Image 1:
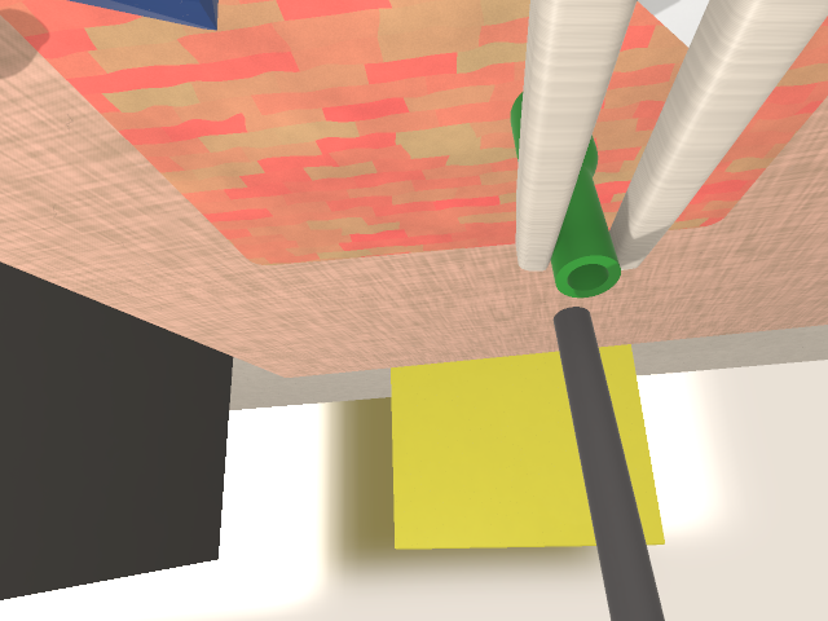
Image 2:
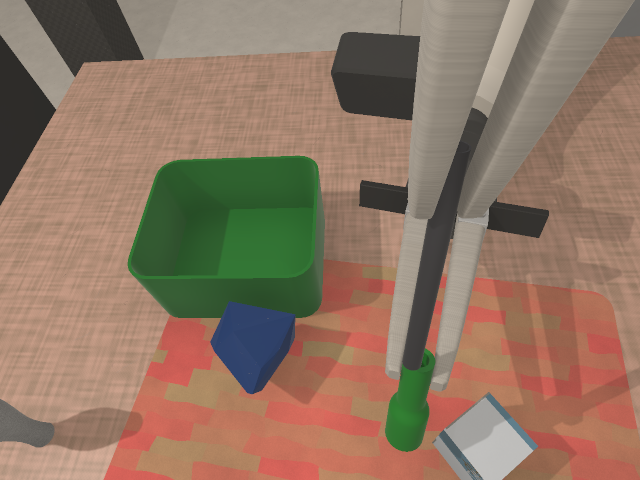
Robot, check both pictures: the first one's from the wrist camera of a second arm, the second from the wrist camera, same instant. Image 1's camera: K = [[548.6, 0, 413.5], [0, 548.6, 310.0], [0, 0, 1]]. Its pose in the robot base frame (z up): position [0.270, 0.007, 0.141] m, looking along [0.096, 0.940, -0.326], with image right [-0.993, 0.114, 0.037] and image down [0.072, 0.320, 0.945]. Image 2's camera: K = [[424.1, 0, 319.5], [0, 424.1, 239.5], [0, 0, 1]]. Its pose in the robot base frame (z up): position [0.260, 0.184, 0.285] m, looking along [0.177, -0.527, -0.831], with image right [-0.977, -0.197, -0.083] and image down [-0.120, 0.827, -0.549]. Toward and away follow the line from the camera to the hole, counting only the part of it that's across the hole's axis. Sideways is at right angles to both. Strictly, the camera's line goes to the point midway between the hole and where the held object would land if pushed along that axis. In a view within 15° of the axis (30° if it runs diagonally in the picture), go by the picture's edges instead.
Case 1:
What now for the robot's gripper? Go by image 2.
Move the grasped tube 2.8 mm to the right and 7.1 mm further from the camera. Then guide it straight in.
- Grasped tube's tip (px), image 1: (571, 317)
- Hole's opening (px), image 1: (587, 277)
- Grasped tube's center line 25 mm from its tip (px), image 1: (594, 423)
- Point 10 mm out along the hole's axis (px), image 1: (597, 314)
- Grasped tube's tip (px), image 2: (411, 362)
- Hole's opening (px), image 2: (419, 358)
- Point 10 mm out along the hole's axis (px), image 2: (422, 344)
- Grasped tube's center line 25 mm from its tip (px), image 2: (419, 323)
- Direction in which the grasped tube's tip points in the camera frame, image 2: [0.02, 0.77, 0.63]
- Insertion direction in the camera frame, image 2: [0.01, 0.79, 0.61]
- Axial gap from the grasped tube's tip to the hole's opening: 5.4 mm
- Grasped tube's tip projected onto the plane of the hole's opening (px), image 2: (410, 370)
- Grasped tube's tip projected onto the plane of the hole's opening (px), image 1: (567, 298)
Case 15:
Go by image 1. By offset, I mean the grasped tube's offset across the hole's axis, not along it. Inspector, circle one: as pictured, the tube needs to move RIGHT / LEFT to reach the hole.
Right
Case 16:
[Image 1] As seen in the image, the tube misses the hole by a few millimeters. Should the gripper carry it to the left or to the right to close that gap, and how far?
To the right, 5.2 mm
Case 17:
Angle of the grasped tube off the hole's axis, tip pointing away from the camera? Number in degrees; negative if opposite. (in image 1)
-1.8
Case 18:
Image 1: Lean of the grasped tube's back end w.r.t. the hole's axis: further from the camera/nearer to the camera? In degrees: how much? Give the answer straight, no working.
1.8° further
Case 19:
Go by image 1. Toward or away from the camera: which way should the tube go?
Toward the camera
